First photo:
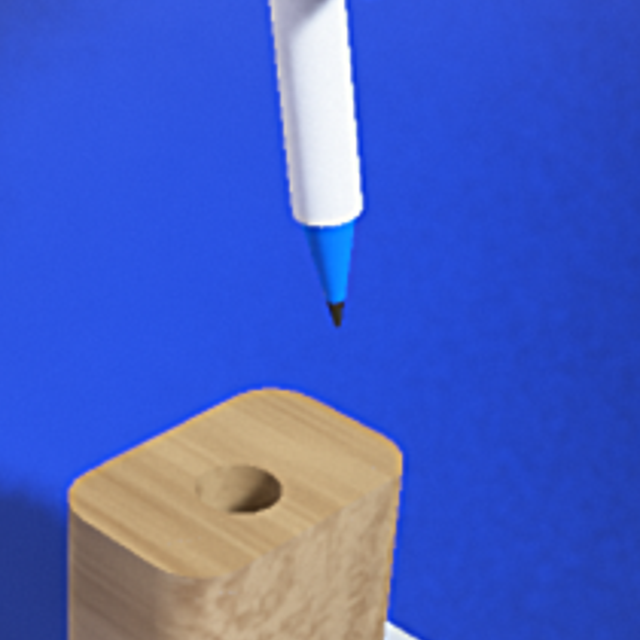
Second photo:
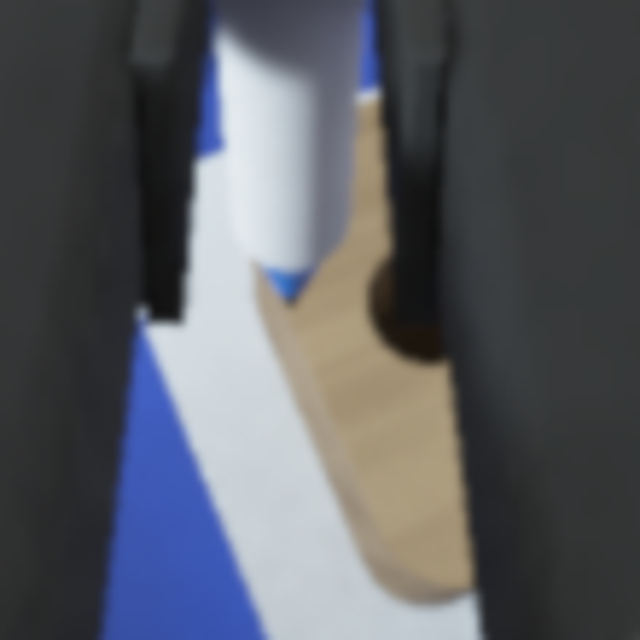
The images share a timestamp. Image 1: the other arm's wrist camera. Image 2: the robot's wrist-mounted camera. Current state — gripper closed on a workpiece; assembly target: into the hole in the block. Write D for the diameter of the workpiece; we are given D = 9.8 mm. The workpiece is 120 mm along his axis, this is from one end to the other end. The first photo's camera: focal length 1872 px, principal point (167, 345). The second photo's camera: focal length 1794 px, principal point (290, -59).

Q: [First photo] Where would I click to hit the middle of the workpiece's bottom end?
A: (337, 325)
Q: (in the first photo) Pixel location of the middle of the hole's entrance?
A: (238, 488)
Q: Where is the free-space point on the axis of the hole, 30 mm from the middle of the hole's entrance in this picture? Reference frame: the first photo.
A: (246, 330)
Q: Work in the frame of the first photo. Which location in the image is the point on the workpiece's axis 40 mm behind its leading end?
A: (314, 83)
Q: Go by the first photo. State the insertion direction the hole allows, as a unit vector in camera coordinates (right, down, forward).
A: [-0.02, 0.86, 0.51]
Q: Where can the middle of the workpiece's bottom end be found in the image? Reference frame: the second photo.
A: (290, 302)
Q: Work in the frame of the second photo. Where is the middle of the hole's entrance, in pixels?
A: (428, 302)
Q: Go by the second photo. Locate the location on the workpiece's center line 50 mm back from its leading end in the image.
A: (290, 37)
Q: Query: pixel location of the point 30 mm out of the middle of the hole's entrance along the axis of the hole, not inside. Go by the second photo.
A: (452, 241)
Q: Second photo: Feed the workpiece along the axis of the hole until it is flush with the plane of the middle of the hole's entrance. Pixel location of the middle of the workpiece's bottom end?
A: (289, 370)
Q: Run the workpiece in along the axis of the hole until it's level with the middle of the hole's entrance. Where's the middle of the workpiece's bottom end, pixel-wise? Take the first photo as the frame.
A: (321, 533)
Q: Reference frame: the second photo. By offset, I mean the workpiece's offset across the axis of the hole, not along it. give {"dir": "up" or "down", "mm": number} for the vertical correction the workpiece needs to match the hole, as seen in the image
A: {"dir": "up", "mm": 7.6}
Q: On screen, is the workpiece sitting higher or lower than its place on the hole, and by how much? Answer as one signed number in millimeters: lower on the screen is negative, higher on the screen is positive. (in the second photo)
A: -7.6 mm
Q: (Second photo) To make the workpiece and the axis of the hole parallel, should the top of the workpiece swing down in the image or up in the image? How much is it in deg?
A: Down, 9.5°
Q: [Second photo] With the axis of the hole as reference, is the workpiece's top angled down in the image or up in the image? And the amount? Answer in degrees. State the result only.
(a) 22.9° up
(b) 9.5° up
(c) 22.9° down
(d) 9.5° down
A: b
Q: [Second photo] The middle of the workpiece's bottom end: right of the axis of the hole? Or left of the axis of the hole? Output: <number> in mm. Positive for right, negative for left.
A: -15.8
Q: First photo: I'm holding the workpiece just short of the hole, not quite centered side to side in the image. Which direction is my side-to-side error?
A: Rightward.
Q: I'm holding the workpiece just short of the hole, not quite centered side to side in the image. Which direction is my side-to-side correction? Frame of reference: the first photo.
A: Leftward.
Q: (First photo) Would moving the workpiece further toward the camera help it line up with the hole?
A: No
